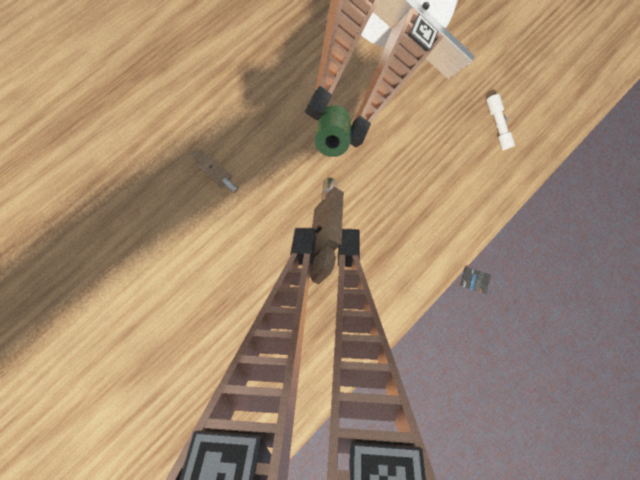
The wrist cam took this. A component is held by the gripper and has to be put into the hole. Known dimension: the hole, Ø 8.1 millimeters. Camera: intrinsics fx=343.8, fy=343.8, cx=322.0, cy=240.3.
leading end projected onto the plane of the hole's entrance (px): [332, 156]
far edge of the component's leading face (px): [329, 188]
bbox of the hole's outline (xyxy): [324, 135, 340, 148]
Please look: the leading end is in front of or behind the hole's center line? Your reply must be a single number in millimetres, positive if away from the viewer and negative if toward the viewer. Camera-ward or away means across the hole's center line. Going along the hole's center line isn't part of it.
8.6
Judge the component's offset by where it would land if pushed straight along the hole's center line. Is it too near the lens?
No
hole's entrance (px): [332, 141]
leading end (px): [330, 183]
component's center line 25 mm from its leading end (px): [327, 217]
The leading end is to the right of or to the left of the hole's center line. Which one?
right
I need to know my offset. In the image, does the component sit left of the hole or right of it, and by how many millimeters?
Right of it, 1.0 mm
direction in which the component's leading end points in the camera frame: [0.07, -0.73, 0.68]
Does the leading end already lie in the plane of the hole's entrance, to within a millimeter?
no
